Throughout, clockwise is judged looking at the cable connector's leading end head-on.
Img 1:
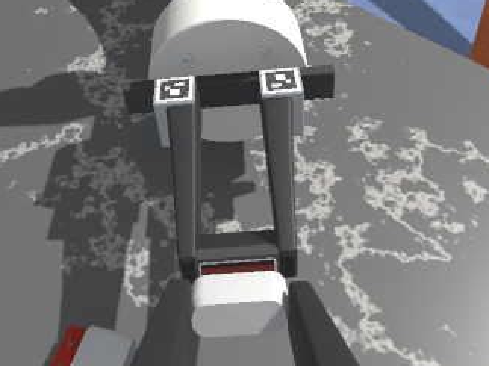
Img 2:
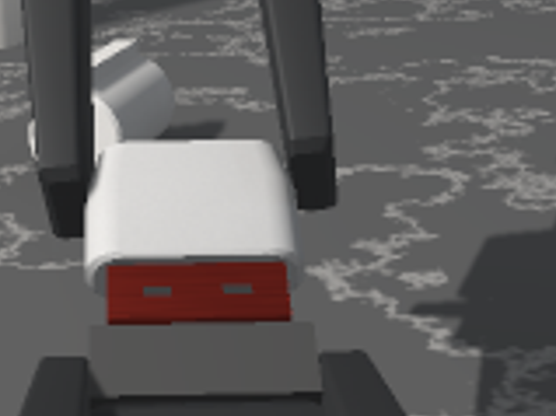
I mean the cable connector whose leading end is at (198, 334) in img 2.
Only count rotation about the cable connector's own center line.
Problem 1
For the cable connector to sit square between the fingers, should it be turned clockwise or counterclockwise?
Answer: Counterclockwise
